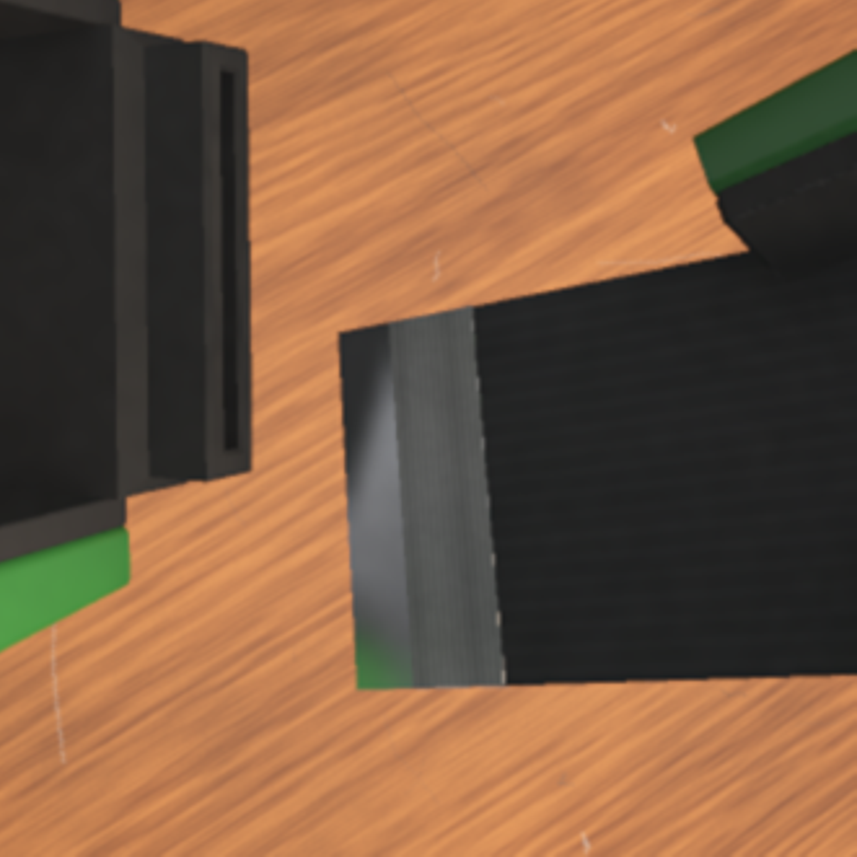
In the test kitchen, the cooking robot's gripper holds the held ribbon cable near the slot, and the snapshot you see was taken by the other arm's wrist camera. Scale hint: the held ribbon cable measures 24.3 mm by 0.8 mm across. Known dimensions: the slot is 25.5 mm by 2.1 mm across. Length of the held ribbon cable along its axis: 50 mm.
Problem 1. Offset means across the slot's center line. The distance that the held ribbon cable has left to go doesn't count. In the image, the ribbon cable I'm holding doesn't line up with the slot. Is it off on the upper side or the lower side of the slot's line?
lower

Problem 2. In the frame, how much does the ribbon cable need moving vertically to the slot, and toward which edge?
16.0 mm, toward the top edge

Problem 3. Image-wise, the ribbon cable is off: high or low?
Low

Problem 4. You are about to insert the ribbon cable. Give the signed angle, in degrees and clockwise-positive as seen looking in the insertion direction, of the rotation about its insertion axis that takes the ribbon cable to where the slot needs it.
-17°

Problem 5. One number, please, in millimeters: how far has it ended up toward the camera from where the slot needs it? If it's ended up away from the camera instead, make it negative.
-7.3 mm

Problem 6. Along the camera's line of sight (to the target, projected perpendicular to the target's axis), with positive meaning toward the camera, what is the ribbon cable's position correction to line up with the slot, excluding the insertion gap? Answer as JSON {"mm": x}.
{"mm": 7.3}

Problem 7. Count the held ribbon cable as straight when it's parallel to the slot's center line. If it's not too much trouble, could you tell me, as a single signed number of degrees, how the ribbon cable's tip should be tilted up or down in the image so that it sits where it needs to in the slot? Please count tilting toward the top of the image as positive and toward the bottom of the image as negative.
+11°

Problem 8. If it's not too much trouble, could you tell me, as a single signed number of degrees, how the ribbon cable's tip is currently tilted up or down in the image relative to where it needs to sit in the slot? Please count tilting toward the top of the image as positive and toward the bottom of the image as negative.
-11°

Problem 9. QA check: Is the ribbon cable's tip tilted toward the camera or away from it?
The tip is tilted 2° away from the camera.

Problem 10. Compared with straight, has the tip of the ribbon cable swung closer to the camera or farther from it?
farther
